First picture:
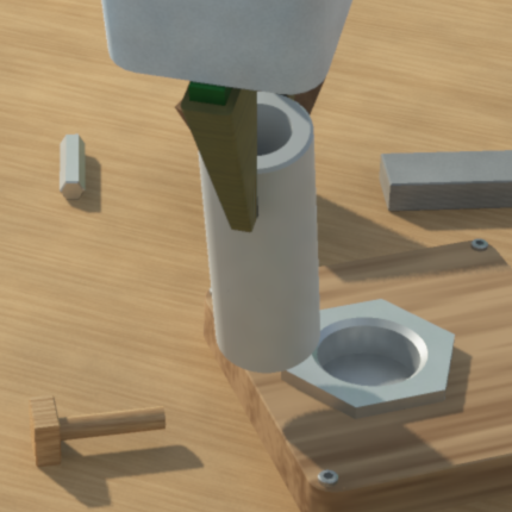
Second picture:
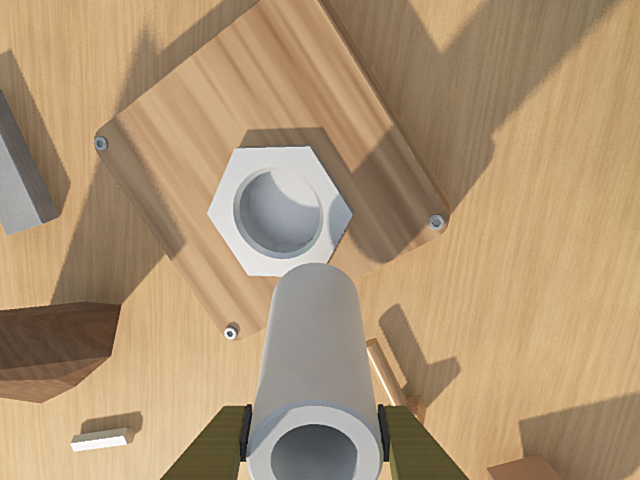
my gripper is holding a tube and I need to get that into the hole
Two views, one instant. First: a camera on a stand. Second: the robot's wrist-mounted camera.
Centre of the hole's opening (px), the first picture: (369, 350)
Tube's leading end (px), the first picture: (268, 331)
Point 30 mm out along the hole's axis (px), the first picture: (374, 273)
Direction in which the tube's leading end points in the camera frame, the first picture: [0.03, 0.67, 0.74]
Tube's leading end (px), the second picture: (315, 303)
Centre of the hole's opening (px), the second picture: (277, 214)
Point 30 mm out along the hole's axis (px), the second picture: (249, 237)
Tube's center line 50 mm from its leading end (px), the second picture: (315, 374)
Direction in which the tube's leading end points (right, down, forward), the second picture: [0.00, -0.32, 0.95]
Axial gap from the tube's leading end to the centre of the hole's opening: 15 mm
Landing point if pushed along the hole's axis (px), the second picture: (325, 287)
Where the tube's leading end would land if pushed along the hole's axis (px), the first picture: (266, 370)
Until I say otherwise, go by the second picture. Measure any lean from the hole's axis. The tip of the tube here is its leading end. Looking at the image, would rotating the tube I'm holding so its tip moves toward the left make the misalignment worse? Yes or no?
Yes
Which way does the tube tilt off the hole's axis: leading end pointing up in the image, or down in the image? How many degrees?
0°
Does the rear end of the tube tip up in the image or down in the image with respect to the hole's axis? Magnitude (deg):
0°
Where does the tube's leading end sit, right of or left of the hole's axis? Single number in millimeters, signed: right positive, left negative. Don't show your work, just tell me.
20
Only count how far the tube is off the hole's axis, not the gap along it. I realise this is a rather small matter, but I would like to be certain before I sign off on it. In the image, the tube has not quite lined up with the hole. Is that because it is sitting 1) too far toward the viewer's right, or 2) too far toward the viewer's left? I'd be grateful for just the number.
1
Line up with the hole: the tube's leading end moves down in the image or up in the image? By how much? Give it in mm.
Up, 29 mm
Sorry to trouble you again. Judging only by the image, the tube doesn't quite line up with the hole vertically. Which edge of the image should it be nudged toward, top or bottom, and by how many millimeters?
Top, 29 mm
